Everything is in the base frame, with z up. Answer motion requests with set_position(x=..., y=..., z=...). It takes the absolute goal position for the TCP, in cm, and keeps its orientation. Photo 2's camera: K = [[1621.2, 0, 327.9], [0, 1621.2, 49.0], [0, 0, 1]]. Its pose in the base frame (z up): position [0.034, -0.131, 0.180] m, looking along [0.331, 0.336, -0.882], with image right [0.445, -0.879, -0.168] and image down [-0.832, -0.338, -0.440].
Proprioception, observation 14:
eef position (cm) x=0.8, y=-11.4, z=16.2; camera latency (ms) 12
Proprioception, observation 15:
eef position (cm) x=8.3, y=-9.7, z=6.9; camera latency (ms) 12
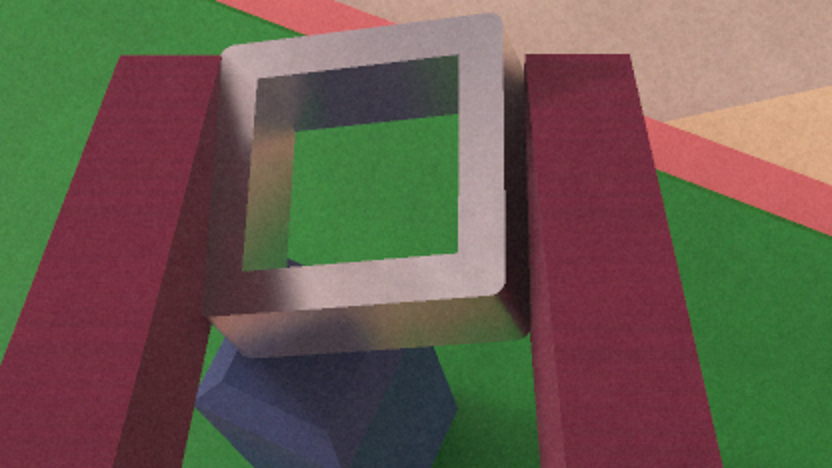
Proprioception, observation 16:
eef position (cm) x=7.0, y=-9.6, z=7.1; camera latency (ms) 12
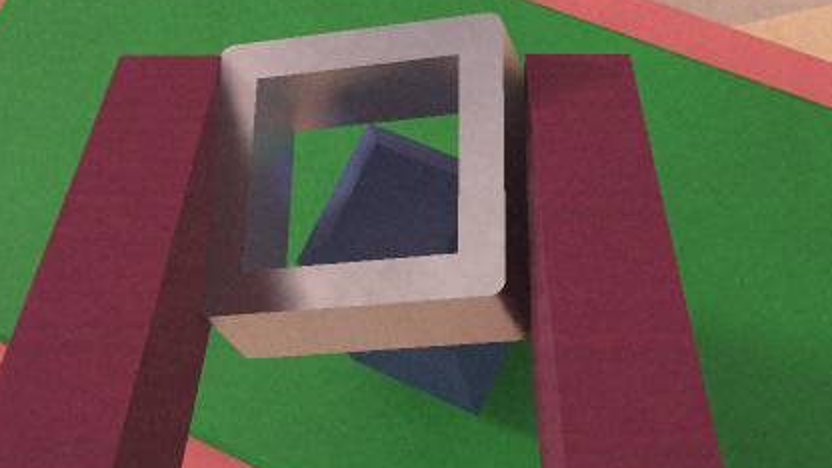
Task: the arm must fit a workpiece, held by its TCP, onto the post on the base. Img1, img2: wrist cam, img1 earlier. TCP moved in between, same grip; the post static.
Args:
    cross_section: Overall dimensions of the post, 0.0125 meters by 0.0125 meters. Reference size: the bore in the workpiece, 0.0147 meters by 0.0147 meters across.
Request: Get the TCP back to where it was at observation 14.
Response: set_position(x=0.8, y=-11.4, z=16.2)
